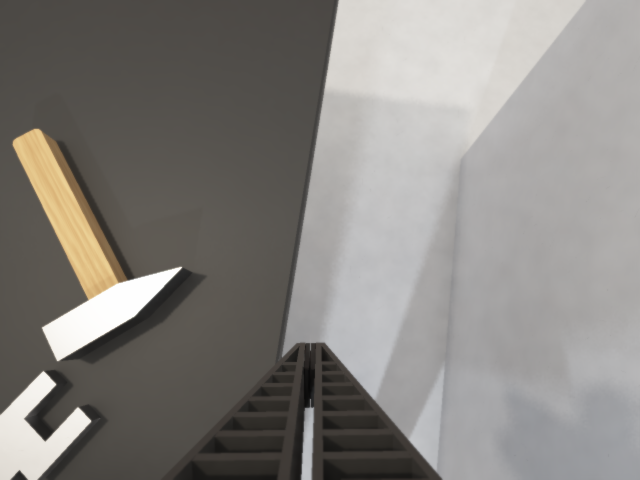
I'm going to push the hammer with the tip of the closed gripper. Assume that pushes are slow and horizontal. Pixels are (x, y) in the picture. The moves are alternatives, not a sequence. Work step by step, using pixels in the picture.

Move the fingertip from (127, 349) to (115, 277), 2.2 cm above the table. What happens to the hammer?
Center of mass: (109, 304)
Looking along the push, its line passes 1.2 cm right of the center of mass.
Pushing on the right turns it counterclockwise.
Answer: It slides, and turns counterclockwise by about 25° (seen from above).

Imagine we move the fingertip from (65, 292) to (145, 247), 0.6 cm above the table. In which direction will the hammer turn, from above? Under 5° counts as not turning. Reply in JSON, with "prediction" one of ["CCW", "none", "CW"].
Center of mass: (109, 304)
Looking along the push, its line passes 2.9 cm left of the center of mass.
Pushing on the left turns it clockwise.
Answer: {"prediction": "CW"}

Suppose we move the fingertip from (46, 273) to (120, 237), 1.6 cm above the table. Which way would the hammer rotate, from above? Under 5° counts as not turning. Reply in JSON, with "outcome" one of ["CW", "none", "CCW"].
Center of mass: (109, 304)
Looking along the push, its line passes 4.4 cm left of the center of mass.
Pushing on the left turns it clockwise.
Answer: {"outcome": "CW"}

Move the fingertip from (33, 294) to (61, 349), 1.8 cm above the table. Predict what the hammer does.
Center of mass: (109, 304)
Looking along the push, its line passes 4.3 cm right of the center of mass.
Pushing on the right turns it counterclockwise.
Answer: It slides, and turns counterclockwise by about 25° (seen from above).

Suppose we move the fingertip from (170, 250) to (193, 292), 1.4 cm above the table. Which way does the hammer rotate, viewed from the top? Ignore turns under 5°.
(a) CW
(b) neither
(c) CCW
Center of mass: (109, 304)
Looking along the push, its line passes 6.0 cm left of the center of mass.
Pushing on the left turns it clockwise.
Answer: a

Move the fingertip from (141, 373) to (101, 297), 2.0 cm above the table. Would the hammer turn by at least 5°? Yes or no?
Center of mass: (109, 304)
The line of the push goes through the center of mass.
That leaves almost no lever to turn it.
Answer: No

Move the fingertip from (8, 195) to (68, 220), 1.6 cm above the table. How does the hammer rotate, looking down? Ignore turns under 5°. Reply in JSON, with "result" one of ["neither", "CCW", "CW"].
Center of mass: (109, 304)
Looking along the push, its line passes 4.8 cm left of the center of mass.
Pushing on the left turns it clockwise.
Answer: {"result": "CW"}

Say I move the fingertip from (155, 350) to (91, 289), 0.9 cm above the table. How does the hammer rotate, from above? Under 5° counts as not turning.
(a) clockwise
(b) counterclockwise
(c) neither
Center of mass: (109, 304)
Looking along the push, its line passes 0.2 cm left of the center of mass.
That leaves almost no lever to turn it.
Answer: c
